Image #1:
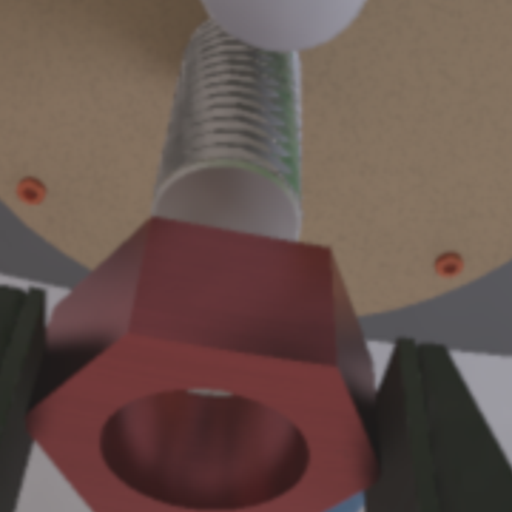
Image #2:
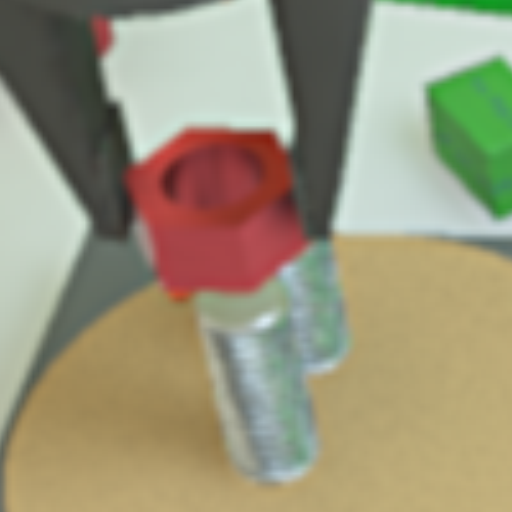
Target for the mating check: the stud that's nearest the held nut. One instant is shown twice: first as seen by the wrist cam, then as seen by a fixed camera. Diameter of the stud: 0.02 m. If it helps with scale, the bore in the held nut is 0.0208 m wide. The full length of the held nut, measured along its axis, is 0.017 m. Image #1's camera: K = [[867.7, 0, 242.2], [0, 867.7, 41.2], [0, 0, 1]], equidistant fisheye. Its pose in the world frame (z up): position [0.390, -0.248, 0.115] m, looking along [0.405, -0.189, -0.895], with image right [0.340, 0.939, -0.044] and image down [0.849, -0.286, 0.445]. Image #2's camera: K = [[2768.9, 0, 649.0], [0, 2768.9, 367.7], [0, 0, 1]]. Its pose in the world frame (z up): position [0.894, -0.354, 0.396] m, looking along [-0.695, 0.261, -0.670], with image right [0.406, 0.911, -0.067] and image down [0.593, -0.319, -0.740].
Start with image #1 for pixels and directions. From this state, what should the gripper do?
Move the held nut 3 mm toward the camera. Then push it straight on.
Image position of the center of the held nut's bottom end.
(215, 336)
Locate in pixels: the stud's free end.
(225, 224)
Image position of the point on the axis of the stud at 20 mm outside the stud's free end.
(214, 337)
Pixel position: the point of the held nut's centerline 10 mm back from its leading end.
(208, 403)
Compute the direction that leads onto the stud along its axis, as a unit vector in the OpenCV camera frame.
[0.04, -0.44, 0.89]
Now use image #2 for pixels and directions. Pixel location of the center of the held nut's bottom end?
(226, 242)
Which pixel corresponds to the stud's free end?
(242, 298)
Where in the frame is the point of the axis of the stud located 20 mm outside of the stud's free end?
(225, 223)
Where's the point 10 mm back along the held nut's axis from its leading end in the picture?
(218, 203)
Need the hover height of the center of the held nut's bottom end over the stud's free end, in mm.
17 mm
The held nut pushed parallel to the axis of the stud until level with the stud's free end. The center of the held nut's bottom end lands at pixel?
(240, 306)
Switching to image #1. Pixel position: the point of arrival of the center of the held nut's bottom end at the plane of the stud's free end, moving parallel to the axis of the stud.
(224, 240)
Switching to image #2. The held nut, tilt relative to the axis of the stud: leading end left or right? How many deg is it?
0.0 degrees
